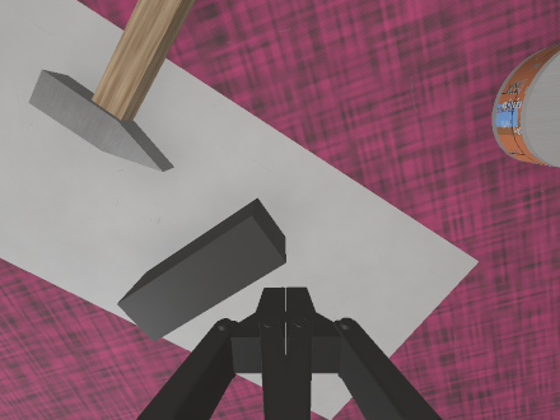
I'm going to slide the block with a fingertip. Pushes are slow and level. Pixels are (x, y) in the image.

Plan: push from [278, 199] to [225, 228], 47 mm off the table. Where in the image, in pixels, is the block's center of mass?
[207, 268]

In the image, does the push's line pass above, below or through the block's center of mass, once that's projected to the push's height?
Above it

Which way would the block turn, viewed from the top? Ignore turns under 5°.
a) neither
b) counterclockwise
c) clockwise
b
